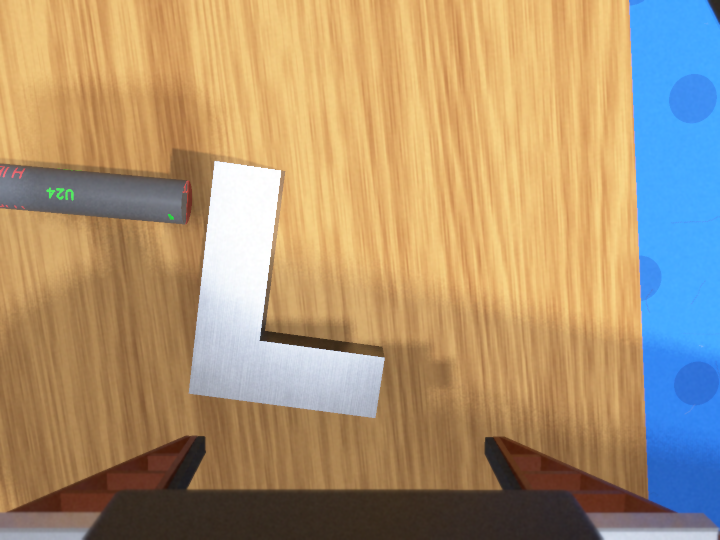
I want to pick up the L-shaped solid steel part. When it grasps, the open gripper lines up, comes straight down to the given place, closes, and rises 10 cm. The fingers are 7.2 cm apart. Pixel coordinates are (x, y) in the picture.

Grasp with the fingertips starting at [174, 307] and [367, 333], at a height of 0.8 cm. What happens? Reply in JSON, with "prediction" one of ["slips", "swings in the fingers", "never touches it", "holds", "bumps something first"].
{"prediction": "holds"}
